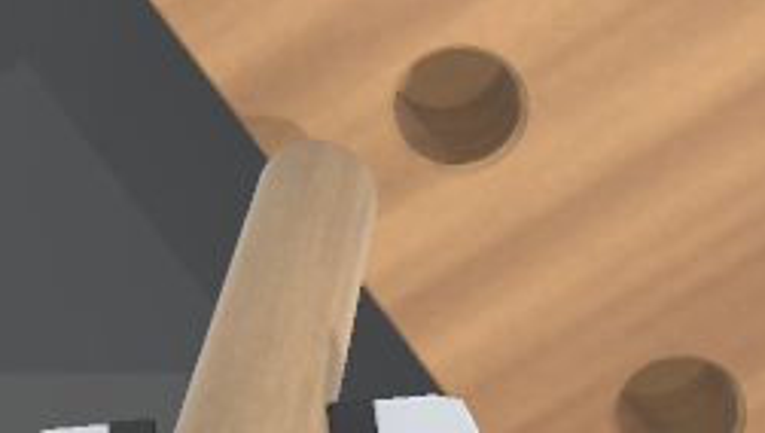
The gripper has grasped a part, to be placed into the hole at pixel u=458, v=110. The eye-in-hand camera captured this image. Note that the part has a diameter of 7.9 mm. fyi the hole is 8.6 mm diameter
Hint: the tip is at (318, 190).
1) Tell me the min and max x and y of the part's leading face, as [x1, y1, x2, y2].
[272, 146, 364, 234]

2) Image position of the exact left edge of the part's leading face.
(273, 196)

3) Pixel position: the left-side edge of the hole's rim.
(395, 121)

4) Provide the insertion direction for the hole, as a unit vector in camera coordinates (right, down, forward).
[0.00, -0.26, 0.96]

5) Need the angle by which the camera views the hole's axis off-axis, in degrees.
26°

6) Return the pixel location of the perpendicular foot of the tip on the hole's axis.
(464, 133)

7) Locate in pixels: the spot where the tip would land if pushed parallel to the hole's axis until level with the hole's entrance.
(315, 166)

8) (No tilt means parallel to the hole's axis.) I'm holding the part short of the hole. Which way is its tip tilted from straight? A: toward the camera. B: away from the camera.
B

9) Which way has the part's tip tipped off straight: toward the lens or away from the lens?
Away from the lens, by 6°.

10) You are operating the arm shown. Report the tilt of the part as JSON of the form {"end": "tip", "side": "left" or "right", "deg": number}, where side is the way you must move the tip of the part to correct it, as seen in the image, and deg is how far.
{"end": "tip", "side": "left", "deg": 8}

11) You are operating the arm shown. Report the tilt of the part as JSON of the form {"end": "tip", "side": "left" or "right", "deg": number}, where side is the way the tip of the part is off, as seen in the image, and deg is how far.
{"end": "tip", "side": "right", "deg": 8}

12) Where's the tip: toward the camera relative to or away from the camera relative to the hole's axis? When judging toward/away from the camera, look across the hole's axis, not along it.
Away

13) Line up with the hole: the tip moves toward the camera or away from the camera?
Toward
